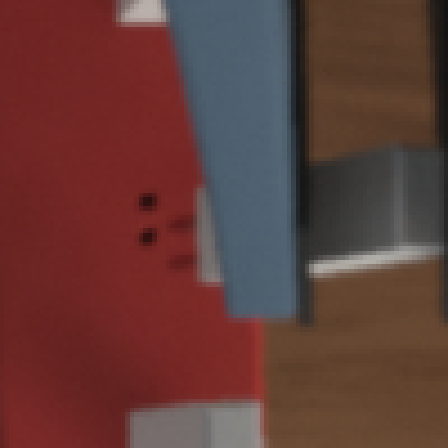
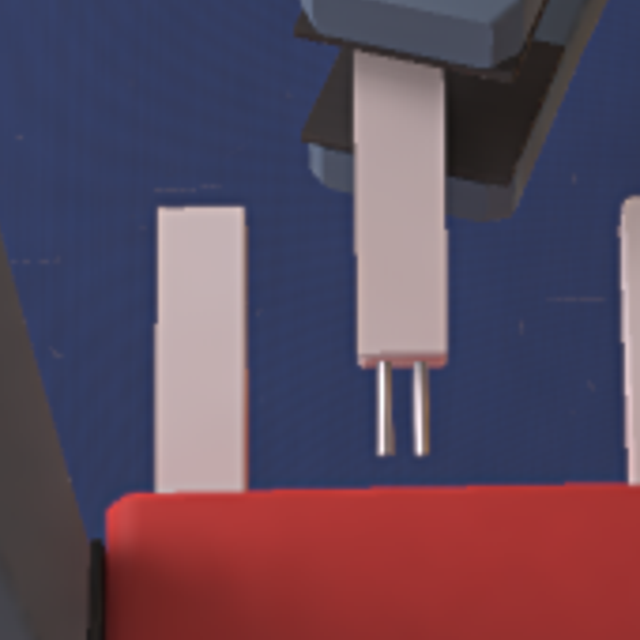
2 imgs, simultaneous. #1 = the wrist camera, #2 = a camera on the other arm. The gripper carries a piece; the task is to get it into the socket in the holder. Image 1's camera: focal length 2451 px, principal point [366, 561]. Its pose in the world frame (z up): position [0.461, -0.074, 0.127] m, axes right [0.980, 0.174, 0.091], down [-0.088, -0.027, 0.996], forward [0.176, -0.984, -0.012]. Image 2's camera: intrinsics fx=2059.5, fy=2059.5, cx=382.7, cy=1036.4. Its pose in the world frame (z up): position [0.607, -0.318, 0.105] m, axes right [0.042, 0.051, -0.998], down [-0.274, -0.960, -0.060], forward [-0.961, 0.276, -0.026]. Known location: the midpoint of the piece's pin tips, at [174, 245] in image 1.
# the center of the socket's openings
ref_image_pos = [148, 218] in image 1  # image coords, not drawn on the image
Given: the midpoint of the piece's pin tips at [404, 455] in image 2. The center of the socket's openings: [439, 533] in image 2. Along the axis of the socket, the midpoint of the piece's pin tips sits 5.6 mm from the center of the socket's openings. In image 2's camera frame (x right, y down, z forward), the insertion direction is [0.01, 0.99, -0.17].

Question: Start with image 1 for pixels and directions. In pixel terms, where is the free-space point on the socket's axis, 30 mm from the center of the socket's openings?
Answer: [249, 165]
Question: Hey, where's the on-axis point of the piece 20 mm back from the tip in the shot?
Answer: [328, 216]
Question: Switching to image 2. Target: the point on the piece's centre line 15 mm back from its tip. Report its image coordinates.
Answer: [400, 233]
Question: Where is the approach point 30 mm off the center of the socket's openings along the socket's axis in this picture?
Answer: [432, 142]
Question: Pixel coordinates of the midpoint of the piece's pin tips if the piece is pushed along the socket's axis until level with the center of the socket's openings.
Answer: [405, 530]
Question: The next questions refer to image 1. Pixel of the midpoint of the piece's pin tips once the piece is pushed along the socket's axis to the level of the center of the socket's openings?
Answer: [158, 252]
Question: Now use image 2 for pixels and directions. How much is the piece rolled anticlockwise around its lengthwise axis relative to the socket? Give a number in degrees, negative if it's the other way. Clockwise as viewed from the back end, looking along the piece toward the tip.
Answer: 0
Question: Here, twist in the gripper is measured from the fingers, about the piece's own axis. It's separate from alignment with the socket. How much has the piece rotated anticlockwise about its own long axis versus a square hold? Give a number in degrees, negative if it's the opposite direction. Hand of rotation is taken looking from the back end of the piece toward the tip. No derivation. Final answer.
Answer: 0
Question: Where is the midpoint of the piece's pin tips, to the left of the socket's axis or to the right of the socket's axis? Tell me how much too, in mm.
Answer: 2.4 mm left
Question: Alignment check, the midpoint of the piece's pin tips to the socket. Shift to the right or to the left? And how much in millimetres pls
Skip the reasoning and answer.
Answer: 2.4 mm right
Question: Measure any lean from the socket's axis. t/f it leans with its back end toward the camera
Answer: true
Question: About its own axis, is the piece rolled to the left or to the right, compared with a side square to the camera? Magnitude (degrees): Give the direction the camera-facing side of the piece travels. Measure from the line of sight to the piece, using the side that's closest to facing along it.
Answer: Unclear from this view: somewhere between 10° left and 25° right. A closer look or another angle would help.
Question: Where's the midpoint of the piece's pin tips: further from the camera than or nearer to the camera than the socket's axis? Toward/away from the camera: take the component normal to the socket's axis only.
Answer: Nearer
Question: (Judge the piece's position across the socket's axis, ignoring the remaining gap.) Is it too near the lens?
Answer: Yes
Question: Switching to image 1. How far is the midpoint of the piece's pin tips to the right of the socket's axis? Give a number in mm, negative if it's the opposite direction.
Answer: 0.7
